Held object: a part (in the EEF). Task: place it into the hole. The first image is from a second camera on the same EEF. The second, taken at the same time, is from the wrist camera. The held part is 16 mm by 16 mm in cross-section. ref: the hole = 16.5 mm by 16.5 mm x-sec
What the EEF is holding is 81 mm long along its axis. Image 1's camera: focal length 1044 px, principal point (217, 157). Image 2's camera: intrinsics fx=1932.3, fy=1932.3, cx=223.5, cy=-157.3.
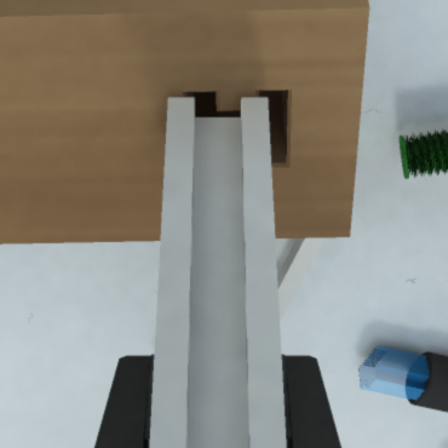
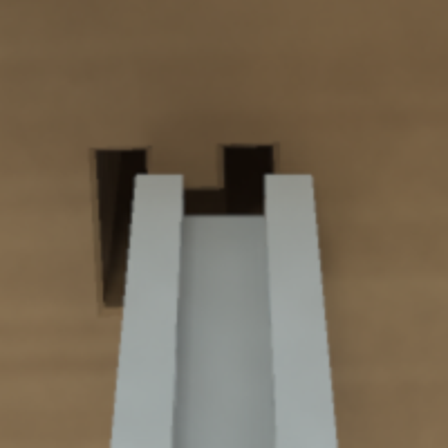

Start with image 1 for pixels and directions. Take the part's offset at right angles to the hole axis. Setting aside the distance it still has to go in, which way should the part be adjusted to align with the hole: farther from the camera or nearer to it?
Farther

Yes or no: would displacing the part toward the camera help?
No

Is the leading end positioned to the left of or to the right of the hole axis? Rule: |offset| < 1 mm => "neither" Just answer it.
Left

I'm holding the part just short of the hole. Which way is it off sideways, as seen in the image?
Left.

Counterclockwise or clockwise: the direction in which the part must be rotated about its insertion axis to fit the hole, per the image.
counterclockwise

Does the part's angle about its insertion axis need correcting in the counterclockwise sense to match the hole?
Yes.

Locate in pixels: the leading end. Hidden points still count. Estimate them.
(217, 134)

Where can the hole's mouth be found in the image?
(238, 130)

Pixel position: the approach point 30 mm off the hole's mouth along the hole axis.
(241, 267)

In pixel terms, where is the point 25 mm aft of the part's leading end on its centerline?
(217, 248)

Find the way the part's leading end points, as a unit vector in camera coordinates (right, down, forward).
[0.00, -0.69, 0.72]

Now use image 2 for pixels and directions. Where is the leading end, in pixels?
(224, 252)

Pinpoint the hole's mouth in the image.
(187, 230)

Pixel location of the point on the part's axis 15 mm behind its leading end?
(224, 340)

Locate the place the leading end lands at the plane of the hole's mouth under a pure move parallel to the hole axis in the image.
(224, 241)

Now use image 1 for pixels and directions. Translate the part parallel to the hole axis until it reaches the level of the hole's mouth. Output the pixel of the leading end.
(217, 126)
